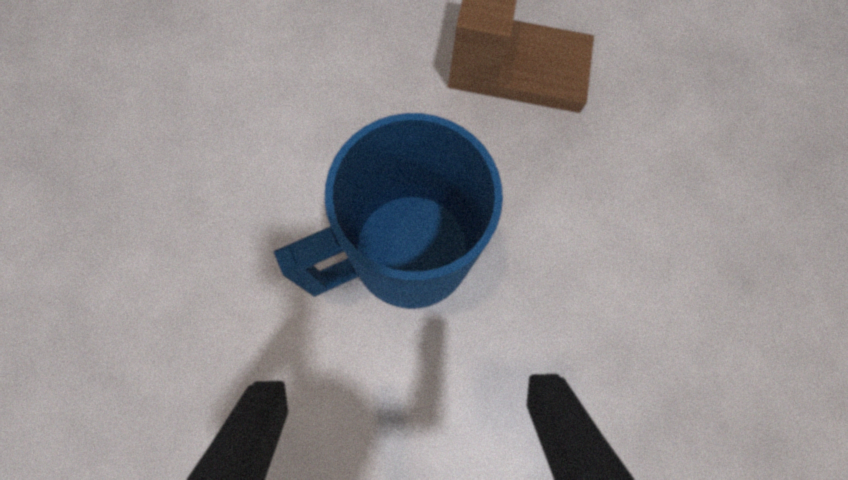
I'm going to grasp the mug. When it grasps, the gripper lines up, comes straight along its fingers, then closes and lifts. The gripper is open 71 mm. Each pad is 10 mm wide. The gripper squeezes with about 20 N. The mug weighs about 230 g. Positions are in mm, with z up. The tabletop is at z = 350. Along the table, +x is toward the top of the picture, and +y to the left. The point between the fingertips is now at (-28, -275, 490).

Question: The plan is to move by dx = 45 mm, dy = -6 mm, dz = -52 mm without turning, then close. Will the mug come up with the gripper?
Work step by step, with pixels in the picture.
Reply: Open fingertips: (342, 276) and (504, 274)
Their height above the table: 89 mm
Way in: clear.
The fingers overlap it by 13 mm from their tips.
They meet a corner or a slope.
That's too steep for friction to hold.
Answer: No
